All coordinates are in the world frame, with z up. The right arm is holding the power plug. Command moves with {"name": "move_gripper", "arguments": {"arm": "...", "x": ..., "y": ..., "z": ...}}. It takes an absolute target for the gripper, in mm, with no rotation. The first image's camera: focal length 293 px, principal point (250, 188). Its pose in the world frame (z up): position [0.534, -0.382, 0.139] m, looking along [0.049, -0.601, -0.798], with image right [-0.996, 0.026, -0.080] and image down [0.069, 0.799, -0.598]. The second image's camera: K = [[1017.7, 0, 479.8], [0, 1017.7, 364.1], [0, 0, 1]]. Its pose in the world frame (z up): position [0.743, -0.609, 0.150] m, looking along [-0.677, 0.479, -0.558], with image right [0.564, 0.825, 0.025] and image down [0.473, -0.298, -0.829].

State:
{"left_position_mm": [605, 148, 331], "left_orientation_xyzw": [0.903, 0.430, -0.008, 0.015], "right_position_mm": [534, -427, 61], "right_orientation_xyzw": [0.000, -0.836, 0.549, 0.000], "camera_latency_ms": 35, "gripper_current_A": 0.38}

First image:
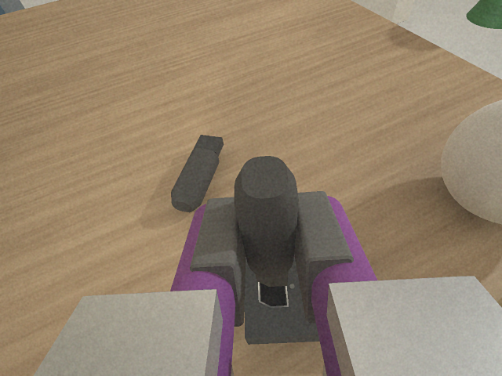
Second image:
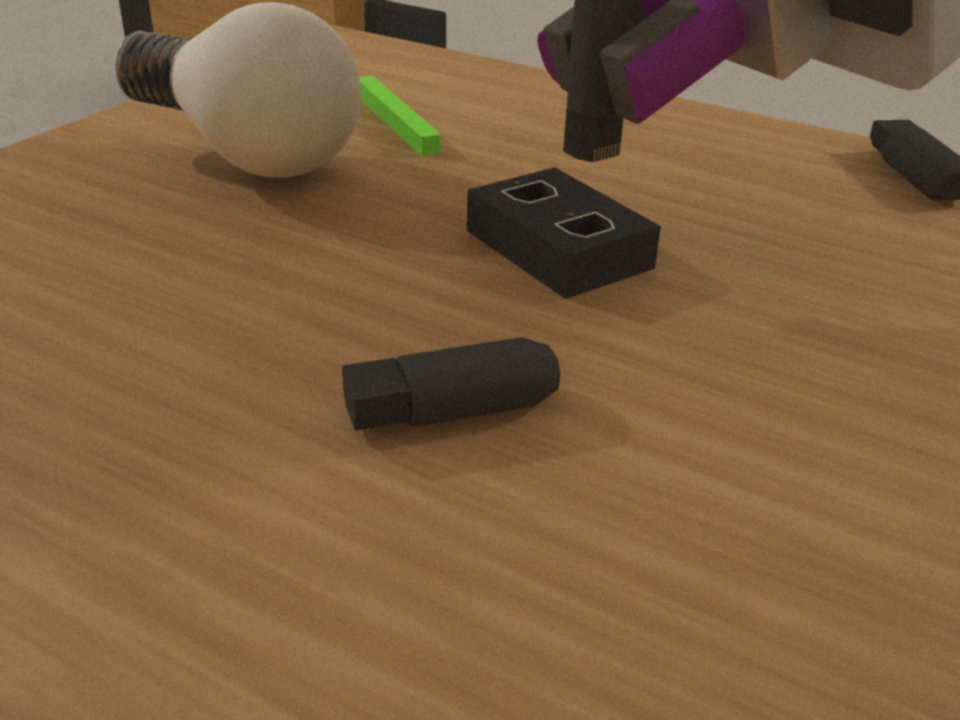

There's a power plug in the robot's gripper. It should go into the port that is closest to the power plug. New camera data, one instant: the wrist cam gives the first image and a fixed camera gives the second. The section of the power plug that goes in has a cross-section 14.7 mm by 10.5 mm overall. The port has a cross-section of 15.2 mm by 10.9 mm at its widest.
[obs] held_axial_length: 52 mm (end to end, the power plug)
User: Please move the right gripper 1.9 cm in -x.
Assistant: {"name": "move_gripper", "arguments": {"arm": "right", "x": 515, "y": -427, "z": 61}}
